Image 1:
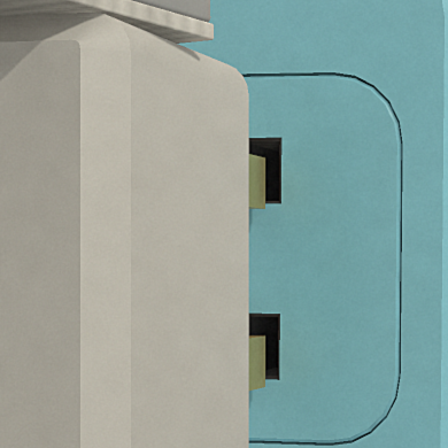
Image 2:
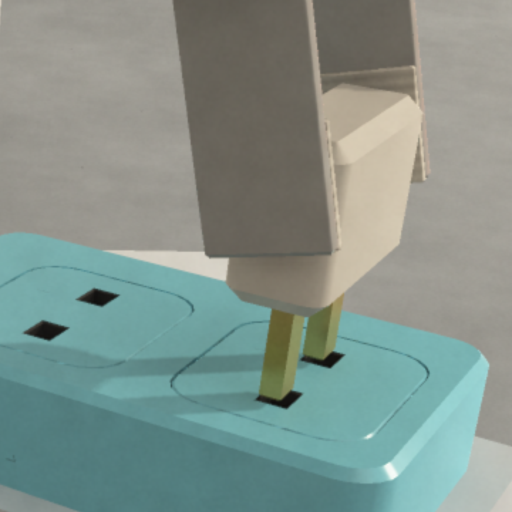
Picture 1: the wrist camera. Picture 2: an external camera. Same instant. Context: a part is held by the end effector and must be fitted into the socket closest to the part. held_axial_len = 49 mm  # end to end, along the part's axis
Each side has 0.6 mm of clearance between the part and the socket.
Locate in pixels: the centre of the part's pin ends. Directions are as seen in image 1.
(251, 272)
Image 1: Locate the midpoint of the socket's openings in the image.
(257, 258)
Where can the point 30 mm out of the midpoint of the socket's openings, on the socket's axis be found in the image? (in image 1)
(137, 254)
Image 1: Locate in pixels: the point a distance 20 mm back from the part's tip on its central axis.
(175, 272)
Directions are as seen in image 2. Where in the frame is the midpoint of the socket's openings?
(301, 376)
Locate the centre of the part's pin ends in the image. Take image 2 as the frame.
(297, 372)
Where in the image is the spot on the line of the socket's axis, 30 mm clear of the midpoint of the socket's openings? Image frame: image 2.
(326, 220)
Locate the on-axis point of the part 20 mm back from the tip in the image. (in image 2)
(314, 269)
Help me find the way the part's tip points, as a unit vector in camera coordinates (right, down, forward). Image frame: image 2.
[-0.03, 0.92, 0.40]
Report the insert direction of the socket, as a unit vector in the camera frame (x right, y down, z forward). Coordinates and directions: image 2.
[-0.03, 0.92, 0.40]
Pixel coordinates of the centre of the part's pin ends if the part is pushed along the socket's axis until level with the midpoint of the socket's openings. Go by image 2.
(296, 379)
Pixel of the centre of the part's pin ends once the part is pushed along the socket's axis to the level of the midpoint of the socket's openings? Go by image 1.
(255, 272)
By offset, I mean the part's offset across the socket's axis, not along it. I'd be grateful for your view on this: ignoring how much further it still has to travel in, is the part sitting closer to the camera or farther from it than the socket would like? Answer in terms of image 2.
closer
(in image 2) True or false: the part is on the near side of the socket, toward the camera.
True
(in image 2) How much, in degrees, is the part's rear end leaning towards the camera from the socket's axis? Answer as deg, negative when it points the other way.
0.0
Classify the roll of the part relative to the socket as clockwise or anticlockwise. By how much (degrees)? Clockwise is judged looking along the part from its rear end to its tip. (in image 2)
0.6° anticlockwise
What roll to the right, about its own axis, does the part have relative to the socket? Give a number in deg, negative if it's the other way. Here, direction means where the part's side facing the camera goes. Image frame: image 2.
0.6
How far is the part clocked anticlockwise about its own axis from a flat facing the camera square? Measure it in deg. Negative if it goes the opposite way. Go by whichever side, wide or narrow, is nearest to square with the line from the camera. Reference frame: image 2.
-16.4
